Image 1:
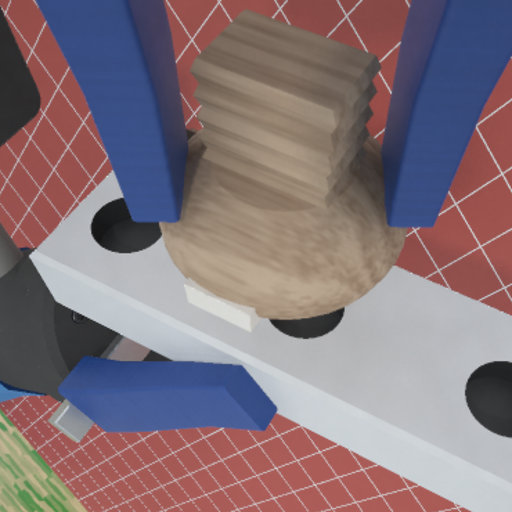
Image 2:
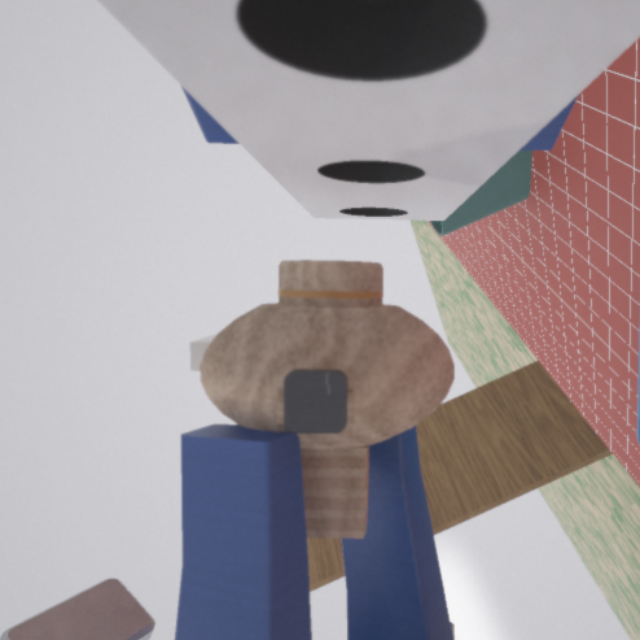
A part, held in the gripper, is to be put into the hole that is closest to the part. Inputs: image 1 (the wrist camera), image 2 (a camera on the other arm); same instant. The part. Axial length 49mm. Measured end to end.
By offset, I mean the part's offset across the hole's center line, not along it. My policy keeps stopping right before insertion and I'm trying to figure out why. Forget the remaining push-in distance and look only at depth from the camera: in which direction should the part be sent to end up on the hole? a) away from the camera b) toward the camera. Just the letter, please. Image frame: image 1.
a
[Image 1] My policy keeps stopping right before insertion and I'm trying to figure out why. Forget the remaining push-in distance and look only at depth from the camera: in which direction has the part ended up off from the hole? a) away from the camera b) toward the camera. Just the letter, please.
b
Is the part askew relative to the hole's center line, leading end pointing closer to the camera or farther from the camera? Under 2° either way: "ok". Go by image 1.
ok
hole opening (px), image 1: (304, 304)
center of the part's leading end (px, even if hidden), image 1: (283, 277)
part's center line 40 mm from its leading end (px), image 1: (285, 114)
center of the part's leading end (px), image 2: (331, 262)
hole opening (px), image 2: (371, 173)
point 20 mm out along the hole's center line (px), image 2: (369, 277)
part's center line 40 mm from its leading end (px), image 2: (329, 465)
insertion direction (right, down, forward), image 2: [0.02, -1.00, -0.09]
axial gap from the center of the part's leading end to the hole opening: 17 mm
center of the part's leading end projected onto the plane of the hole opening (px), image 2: (332, 169)
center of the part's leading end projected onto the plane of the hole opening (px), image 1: (282, 321)
